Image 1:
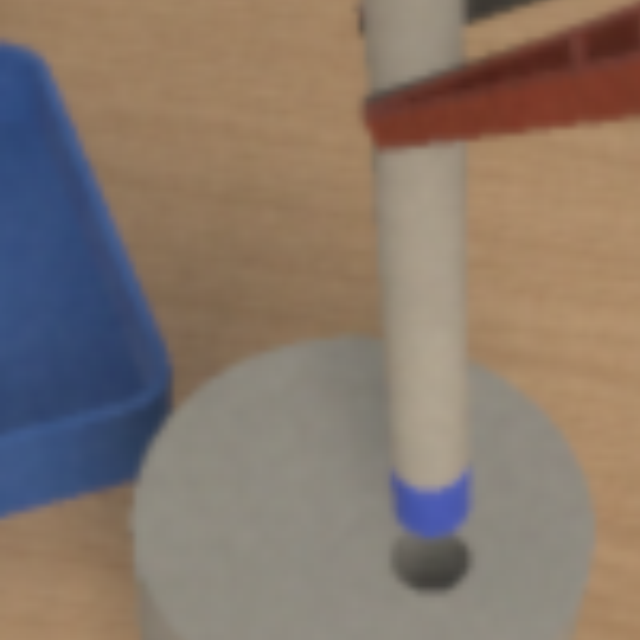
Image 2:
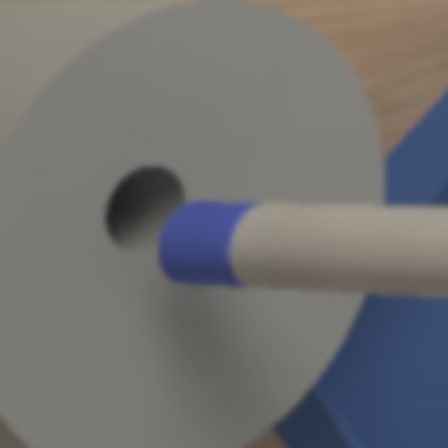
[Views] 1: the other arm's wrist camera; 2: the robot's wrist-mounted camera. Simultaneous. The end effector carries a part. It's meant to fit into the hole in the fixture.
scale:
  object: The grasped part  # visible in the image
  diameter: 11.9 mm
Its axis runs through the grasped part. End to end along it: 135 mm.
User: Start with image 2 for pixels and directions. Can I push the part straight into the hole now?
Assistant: No. Tilt the part's rear end 3 deg down in the image and 5 deg toward the camera, pivoting on its leading end. Shift the part 4 mm up in the image and 3 mm toward the camera. Then guide it straight in.
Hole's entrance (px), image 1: x=429, y=559
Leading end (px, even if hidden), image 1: x=431, y=509
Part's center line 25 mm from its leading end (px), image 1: x=428, y=410
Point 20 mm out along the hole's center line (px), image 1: x=439, y=483
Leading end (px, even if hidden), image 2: x=186, y=242
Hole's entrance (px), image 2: x=146, y=208
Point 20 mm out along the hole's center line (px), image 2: x=247, y=218
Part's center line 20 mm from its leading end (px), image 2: x=300, y=246
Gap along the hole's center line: 7 mm
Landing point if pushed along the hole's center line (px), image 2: x=154, y=238
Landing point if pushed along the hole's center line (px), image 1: x=428, y=533
